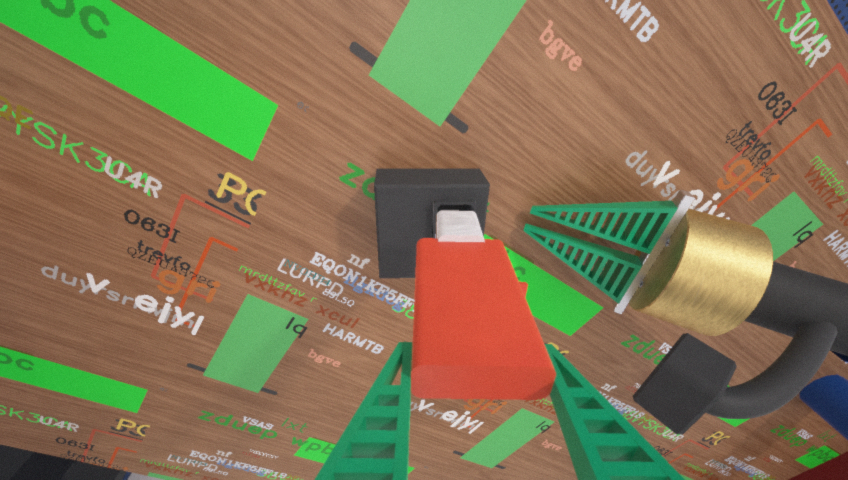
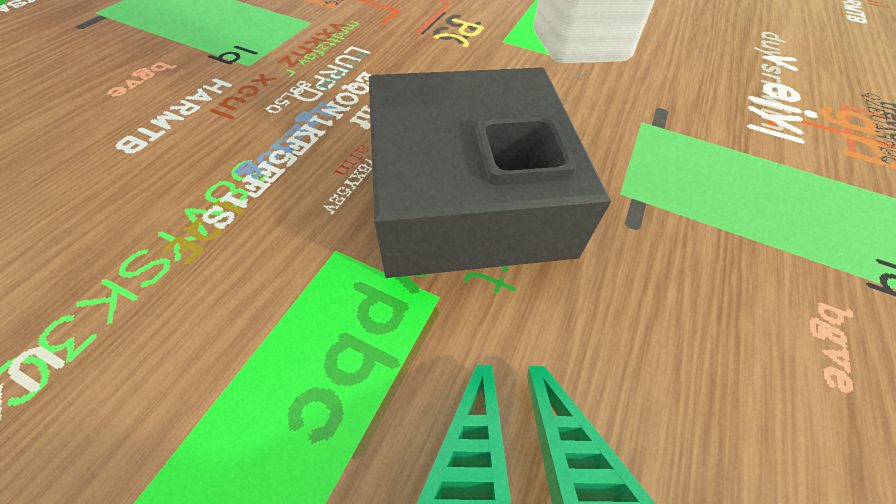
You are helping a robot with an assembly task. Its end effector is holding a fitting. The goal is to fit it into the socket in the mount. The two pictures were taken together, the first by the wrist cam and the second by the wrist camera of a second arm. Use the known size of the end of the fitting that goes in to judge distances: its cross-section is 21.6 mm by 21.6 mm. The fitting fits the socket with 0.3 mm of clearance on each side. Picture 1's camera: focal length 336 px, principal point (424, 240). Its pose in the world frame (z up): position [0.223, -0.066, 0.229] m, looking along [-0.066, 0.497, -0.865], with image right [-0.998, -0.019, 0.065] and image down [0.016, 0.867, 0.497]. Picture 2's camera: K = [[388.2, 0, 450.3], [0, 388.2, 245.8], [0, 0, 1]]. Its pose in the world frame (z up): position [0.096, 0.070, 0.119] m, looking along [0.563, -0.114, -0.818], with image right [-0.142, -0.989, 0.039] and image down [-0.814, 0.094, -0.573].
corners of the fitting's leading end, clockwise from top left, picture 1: (437, 210), (475, 211), (472, 244), (436, 243)
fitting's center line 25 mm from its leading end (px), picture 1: (459, 251)
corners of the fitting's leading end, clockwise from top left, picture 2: (532, 28), (601, 26), (632, 60), (555, 63)
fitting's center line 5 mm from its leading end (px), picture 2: (585, 23)
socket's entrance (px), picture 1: (454, 221)
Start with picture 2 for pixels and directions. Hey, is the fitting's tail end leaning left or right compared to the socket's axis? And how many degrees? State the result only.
left, 1°
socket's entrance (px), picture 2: (524, 142)
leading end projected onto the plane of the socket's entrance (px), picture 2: (552, 131)
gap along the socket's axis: 28.7 mm
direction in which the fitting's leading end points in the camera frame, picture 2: [-0.04, 0.63, 0.78]
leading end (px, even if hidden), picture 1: (455, 227)
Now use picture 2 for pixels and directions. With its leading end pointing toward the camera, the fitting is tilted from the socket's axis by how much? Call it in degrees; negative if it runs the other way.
4
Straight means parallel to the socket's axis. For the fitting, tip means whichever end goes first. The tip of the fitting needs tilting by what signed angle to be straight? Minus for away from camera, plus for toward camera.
-4°
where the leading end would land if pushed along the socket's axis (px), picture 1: (448, 206)
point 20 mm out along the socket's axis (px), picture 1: (459, 236)
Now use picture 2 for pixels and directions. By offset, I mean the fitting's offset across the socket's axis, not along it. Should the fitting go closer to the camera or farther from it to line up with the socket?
Closer
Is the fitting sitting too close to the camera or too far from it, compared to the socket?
Too far
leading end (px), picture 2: (579, 43)
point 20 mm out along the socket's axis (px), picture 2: (538, 84)
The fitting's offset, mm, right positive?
7.7 mm
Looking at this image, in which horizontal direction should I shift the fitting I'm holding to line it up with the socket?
To the left.
